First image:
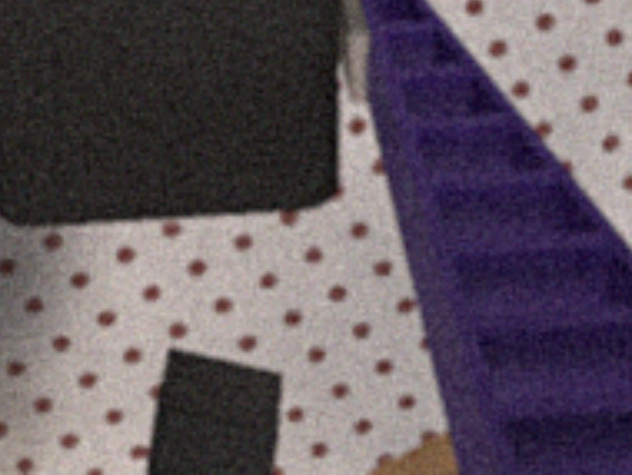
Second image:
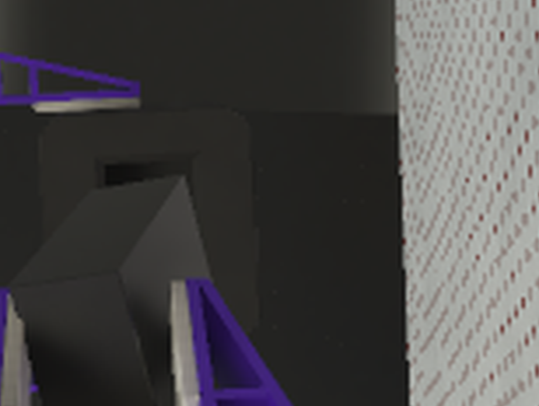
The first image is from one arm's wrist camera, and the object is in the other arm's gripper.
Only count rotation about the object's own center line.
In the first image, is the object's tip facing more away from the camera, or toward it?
toward
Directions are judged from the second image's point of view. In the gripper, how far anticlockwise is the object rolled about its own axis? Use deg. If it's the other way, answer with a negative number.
+12
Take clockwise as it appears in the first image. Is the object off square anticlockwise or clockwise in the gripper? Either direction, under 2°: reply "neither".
clockwise
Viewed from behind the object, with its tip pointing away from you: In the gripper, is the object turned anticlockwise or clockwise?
anticlockwise
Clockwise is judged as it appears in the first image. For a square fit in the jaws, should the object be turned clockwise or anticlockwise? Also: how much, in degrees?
anticlockwise, 12°
